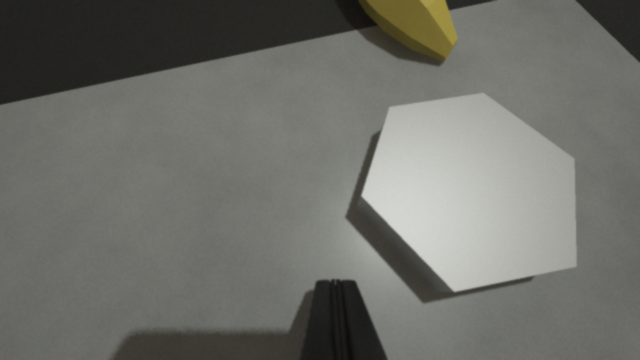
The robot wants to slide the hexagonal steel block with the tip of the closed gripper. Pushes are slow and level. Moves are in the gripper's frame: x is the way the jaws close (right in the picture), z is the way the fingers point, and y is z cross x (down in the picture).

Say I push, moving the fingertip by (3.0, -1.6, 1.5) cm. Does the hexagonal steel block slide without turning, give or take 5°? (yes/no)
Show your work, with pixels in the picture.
The push goes from (335, 285) to (424, 213).
In the picture, it goes mostly right.
The center of mass is at (460, 185). Projected to the push's height, it's at (463, 182).
The push's line passes through the center of mass.
Pushing right, through the center of mass, slides it with almost no turn.
Answer: yes
